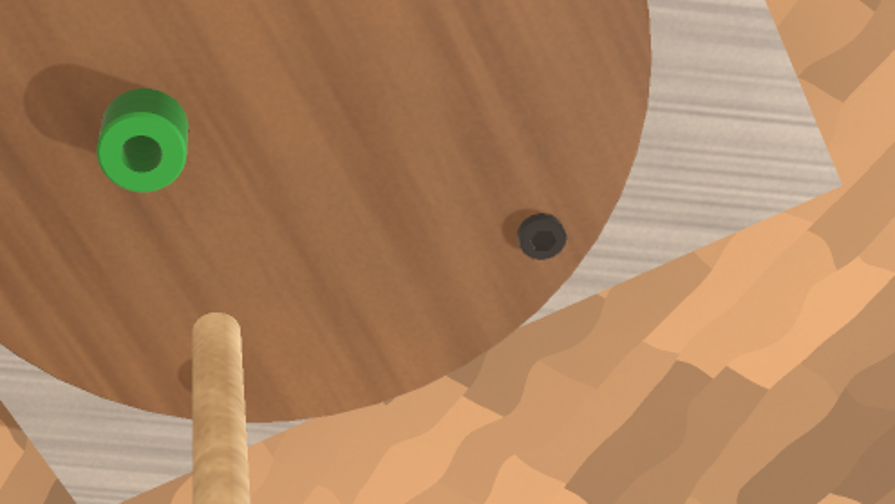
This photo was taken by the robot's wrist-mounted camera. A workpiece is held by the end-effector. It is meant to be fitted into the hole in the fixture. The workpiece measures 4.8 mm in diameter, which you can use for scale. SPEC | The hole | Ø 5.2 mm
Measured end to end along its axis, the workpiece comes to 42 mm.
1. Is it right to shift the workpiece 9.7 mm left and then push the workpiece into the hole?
Yes. It's already straight, so go ahead.
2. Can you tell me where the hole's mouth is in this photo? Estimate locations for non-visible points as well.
x=141, y=154
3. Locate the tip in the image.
x=216, y=331
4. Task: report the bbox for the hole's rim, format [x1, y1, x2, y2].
[120, 135, 162, 172]
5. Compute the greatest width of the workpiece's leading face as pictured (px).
48
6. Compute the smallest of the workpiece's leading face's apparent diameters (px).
40
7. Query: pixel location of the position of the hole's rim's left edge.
x=120, y=152
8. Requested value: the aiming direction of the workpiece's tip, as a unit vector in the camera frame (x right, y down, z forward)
[-0.03, -0.38, 0.92]
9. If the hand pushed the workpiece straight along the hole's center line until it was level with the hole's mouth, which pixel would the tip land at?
x=219, y=163
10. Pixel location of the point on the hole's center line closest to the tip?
x=118, y=320
